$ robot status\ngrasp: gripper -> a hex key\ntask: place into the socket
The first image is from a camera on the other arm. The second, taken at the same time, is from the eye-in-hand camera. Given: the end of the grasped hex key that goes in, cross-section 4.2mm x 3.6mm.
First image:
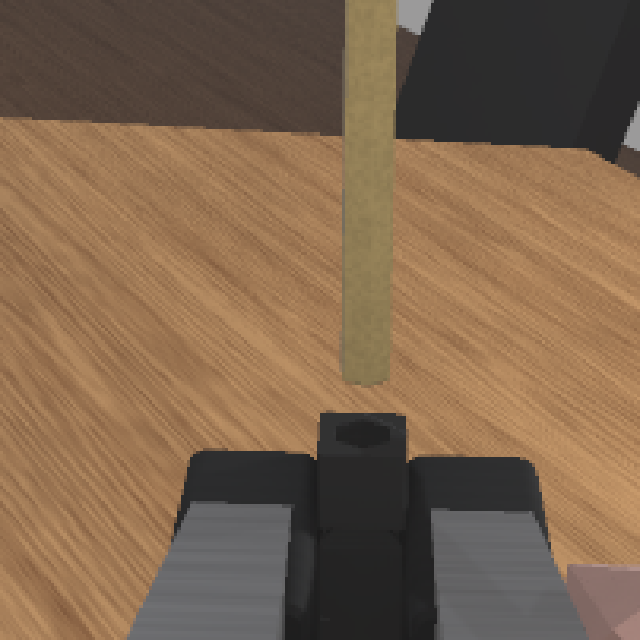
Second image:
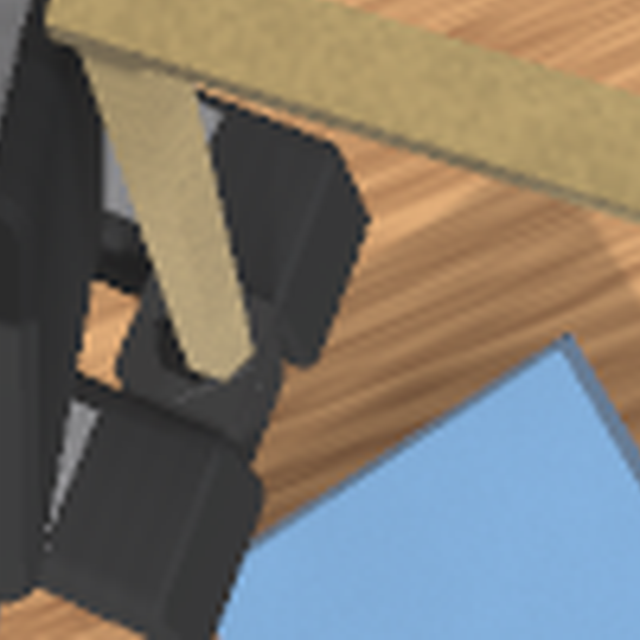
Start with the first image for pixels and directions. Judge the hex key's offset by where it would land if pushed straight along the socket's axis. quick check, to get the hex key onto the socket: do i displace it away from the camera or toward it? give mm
toward the camera, 1.7 mm

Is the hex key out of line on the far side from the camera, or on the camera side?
On the far side from the camera, 1.7 mm.
